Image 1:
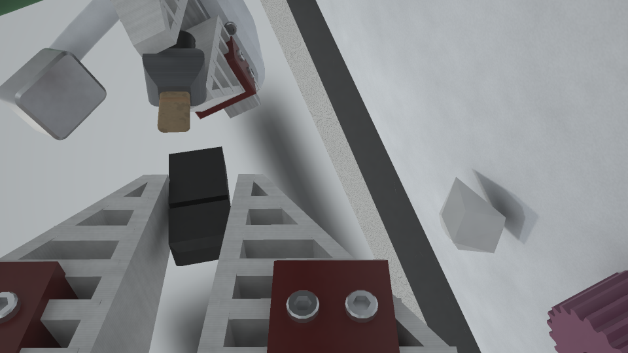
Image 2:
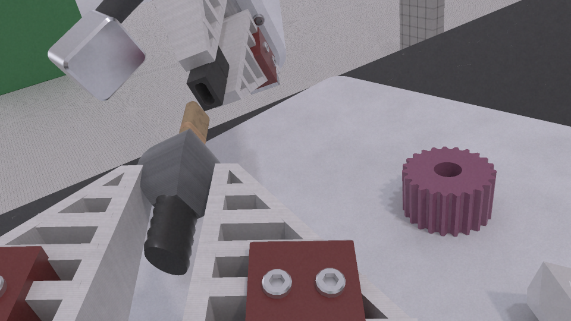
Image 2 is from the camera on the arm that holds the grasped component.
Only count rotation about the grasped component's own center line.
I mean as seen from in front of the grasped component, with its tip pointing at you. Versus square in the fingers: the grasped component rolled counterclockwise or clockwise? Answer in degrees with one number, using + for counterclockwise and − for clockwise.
-28

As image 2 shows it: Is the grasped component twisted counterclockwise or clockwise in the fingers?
counterclockwise
